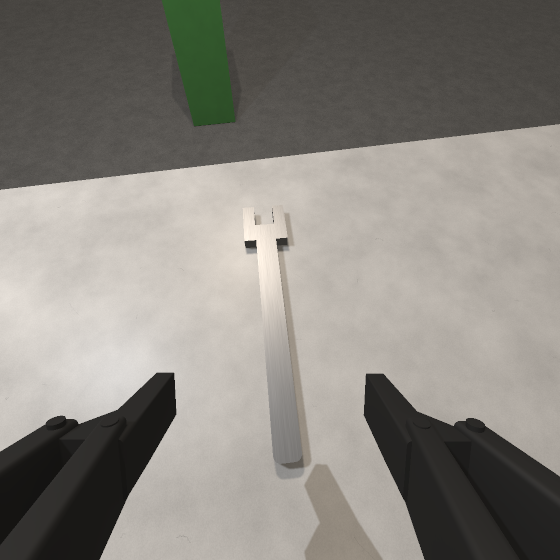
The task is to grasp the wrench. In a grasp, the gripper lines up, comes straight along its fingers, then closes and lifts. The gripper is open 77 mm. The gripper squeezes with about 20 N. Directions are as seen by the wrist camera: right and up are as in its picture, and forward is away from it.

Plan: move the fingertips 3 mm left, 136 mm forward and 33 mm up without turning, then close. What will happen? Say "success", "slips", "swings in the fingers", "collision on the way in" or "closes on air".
success

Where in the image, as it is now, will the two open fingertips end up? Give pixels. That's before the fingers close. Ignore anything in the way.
(227, 295) and (316, 295)

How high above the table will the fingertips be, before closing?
12 mm

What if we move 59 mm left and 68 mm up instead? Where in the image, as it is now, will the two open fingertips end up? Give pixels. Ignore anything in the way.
(31, 226) and (220, 227)

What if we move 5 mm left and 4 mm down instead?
(164, 404) and (353, 405)

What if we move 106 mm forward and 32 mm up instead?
(224, 298) and (325, 299)

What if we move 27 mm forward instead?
(194, 373) and (349, 373)
